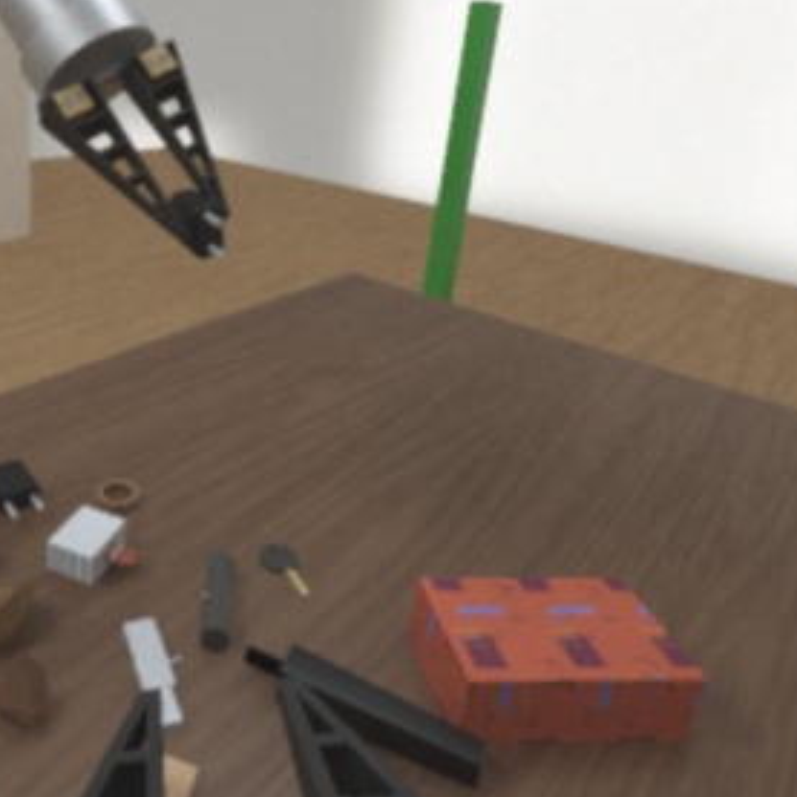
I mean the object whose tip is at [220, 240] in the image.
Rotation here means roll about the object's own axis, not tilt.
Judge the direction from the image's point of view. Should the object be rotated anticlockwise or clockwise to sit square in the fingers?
anticlockwise
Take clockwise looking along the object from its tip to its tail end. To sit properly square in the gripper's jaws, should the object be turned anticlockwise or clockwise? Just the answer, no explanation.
anticlockwise
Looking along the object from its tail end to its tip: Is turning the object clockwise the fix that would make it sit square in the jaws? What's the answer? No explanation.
yes
